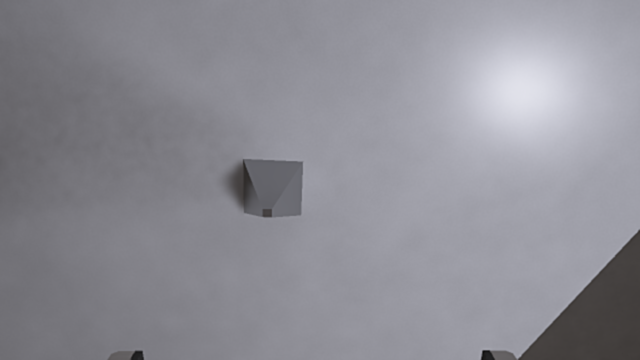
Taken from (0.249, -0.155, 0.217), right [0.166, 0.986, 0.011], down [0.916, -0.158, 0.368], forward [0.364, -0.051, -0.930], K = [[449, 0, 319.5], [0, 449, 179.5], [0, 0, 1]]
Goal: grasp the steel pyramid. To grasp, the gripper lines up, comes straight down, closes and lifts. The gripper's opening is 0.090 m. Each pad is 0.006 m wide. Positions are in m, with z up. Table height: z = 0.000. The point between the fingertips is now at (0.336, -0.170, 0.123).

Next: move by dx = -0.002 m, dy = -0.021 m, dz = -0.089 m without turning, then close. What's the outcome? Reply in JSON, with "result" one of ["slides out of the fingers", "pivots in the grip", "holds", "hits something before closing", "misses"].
{"result": "misses"}

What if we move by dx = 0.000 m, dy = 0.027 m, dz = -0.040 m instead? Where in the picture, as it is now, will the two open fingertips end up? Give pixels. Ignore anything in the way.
(259, 262) and (517, 263)

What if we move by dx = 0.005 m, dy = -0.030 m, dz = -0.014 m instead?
(72, 350) and (367, 350)
